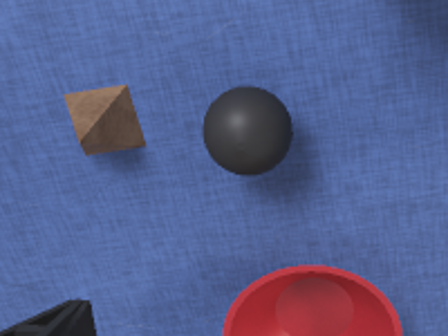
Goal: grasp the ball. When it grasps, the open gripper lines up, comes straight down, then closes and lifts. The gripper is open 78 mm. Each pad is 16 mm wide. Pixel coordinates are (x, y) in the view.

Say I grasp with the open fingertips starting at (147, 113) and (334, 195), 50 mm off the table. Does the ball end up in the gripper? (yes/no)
no
